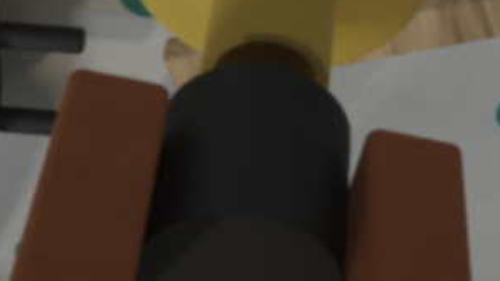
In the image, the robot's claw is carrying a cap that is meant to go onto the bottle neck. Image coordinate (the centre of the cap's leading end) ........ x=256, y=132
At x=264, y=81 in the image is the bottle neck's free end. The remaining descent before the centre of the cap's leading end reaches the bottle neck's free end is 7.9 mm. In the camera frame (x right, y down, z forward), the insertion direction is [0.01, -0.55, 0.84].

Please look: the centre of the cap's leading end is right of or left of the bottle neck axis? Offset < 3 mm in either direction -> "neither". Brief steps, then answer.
Leading end at x=256, y=132, bottle neck at x=264, y=81
Gap along the axis ≈ 7.9 mm
Pushed straight on, it lands at x=262, y=81
Its miss has a component of 1.3 px left
Scale that way ≈ 8.92 px/mm
Offset = 1.3 / 8.92 = 0.1 mm
Answer: neither
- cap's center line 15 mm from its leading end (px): x=243, y=240
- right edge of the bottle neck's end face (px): x=329, y=88
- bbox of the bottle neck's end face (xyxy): [198, 32, 329, 128]
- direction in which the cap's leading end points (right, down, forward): [0.01, -0.55, 0.84]
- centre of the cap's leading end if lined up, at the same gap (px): x=258, y=132
